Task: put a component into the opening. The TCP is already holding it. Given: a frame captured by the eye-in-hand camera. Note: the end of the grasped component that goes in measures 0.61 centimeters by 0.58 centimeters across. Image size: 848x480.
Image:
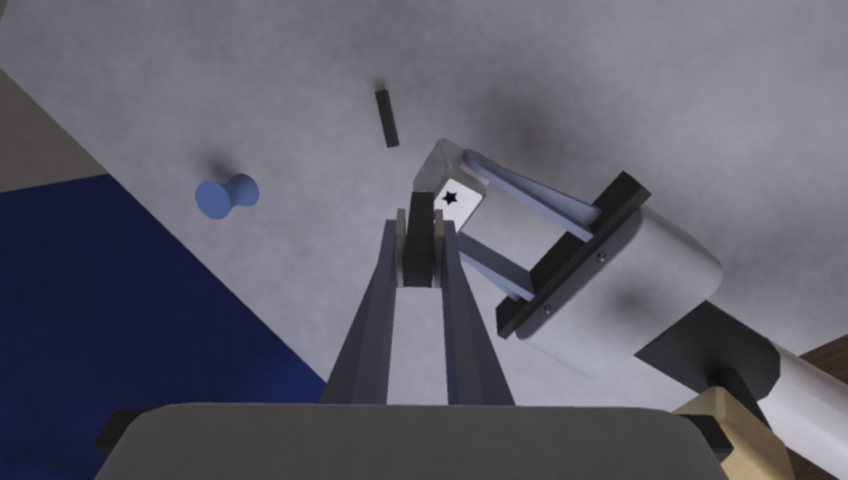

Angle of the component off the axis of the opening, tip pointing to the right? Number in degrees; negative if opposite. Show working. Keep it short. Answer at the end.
Tip at (423, 195)
30 mm back along its center line: (420, 240)
If it were straight, that would be at (425, 238)
The difference has a component of 5.7 px to the left
At about 3.19 px/mm, that's 5.7 / 3.19 = 1.8 mm
Its rear end leans asin(1.8 / 30) = 3° that way, so its tip points to the right
Answer: 3

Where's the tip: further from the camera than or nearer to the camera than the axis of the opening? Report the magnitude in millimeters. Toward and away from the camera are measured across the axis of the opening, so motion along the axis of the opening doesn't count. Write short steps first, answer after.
Tip at (423, 195), opening at (450, 197)
Gap along the axis ≈ 5.1 mm
Pushed straight in, it lands at (423, 189)
Its miss has a component of 11.7 px nearer to the camera
Scale that way ≈ 2.29 px/mm
Offset = 11.7 / 2.29 = 5.1 mm
Answer: Nearer, 5.1 mm
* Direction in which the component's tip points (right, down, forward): [0.03, -0.57, 0.82]
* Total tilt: 4°
